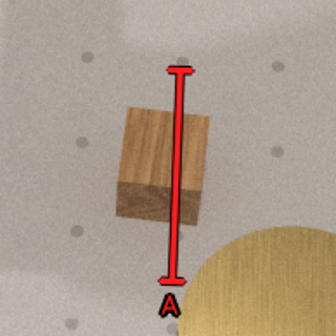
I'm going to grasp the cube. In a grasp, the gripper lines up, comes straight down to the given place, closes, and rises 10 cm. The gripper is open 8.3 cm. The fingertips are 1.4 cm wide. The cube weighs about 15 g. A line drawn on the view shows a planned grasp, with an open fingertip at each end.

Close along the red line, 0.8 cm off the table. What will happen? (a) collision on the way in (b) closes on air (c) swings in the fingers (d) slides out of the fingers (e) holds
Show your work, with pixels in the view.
Open fingertips: (172, 281) and (180, 70)
Way in: clear.
The fingers overlap it by 2.1 cm from their tips.
Width at the pads: 2.9 cm
Once gripped, the pads press on it head-on.
Weight: about 15 g
Center of mass: (162, 166), 0.5 cm horizontally from the middle of where it's gripped
The pads can hold that.
Answer: e
